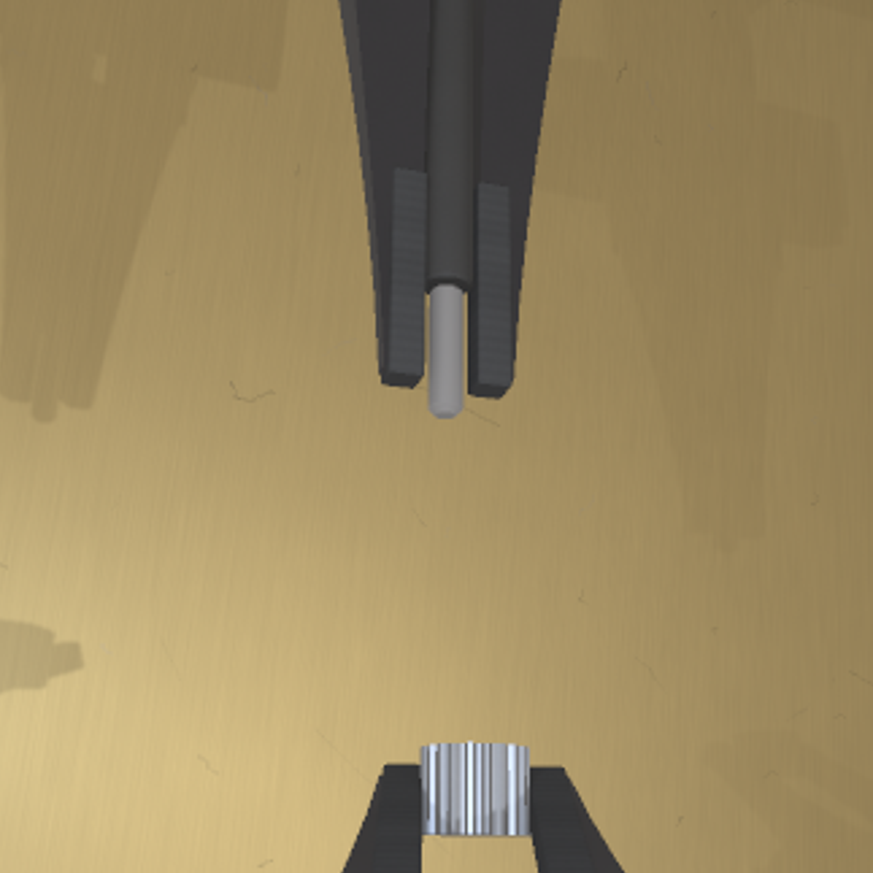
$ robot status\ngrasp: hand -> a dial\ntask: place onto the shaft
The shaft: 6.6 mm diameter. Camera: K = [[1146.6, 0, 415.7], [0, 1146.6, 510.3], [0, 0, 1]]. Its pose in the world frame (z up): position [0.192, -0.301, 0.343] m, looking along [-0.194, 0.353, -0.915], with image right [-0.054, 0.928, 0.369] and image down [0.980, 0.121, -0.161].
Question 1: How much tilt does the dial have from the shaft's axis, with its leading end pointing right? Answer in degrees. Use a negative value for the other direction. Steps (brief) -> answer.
Leading end at [475, 747]
10 mm back along its center line: [475, 809]
If it were straight, that would be at [475, 809]
The difference has a component of 0.0 px left
At about 6.08 px/mm, that's 0.0 / 6.08 = 0.0 mm
Its rear end leans asin(0.0 / 10) = 0° that way
So: 0

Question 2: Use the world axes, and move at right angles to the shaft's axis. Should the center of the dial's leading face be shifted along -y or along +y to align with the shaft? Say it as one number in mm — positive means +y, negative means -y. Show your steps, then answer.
Move right ≈ -5.5 mm, along [-0.04, 0.91, 0.40]
Move to the far side ≈ 2.5 mm, along [0.10, 0.41, -0.91]
y: -5.5 × 0.91 + 2.5 × 0.41 = -4.0 mm
So: -4.0

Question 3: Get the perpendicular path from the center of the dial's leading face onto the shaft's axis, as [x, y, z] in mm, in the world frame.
[0.5, -4.0, -4.5]

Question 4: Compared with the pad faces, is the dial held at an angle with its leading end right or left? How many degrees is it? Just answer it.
0°

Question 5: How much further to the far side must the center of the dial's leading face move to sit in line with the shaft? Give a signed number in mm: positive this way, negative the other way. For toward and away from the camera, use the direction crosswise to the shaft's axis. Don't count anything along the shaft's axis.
+2.5

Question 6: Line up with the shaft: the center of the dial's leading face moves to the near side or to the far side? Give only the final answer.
far side

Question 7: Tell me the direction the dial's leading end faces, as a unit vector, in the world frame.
[-0.99, 0.00, -0.11]

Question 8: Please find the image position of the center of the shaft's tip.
[445, 415]

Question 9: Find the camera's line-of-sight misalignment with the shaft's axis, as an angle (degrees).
68°

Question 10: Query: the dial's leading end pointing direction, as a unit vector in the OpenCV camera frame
[0.02, -0.96, 0.29]

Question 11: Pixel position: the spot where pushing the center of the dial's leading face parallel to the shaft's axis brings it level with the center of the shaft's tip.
[475, 410]

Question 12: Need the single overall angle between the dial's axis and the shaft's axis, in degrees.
0°
